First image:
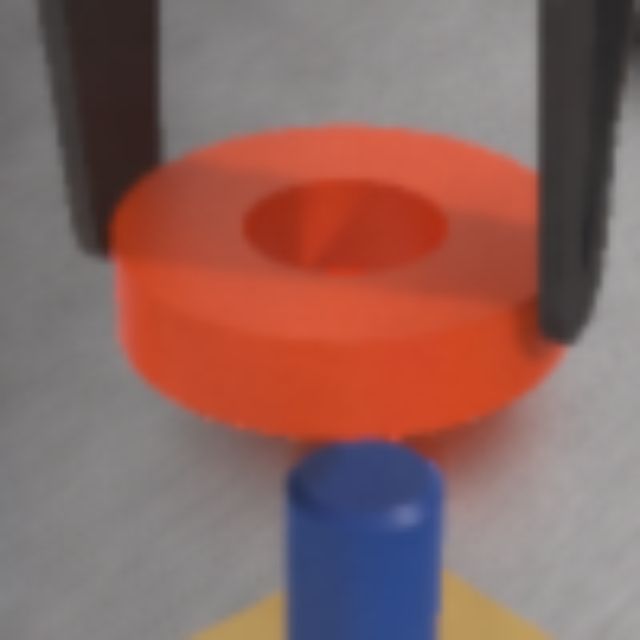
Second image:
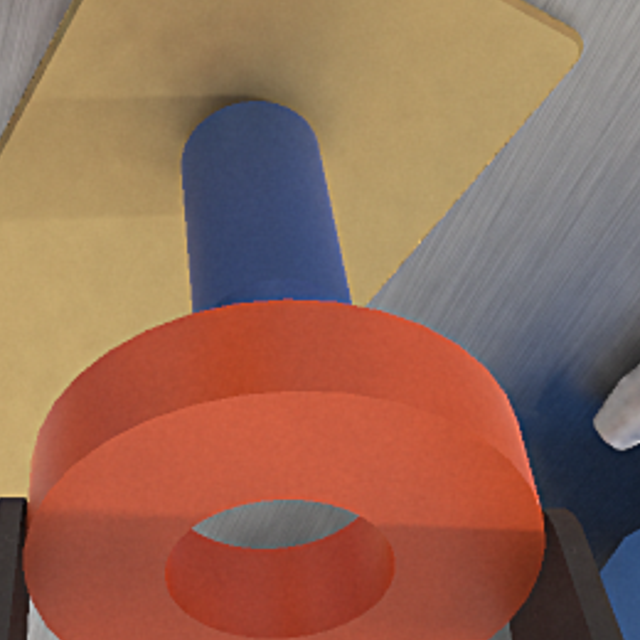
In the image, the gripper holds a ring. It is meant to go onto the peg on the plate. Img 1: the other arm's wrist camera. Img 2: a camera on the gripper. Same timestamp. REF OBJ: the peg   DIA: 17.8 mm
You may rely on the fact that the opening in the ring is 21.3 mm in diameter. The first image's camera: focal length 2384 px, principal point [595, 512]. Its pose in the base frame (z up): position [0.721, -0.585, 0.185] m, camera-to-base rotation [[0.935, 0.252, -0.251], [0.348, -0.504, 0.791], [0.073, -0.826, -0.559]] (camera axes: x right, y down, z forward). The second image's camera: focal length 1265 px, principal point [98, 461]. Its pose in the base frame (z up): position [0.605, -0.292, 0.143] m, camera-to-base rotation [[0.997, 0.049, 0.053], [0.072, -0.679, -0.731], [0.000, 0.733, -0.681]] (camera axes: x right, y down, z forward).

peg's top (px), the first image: [365, 474]
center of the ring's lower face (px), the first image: [347, 320]
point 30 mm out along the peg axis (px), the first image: [371, 231]
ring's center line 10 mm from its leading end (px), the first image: [345, 236]
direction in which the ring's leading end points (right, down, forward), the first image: [-0.04, 0.83, 0.56]
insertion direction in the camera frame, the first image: [-0.07, 0.83, 0.56]
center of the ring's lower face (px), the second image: [271, 482]
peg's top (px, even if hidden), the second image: [277, 351]
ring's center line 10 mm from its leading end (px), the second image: [278, 562]
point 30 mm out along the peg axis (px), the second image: [308, 568]
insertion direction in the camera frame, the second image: [0.00, -0.73, 0.68]
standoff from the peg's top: 19.0 mm
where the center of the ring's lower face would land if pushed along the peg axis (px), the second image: [255, 352]
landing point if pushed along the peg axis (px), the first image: [344, 470]
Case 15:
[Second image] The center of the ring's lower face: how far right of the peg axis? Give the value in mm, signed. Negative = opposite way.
-2.4
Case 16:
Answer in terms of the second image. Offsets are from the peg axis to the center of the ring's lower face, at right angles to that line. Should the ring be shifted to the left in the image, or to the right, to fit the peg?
It should be shifted to the right.
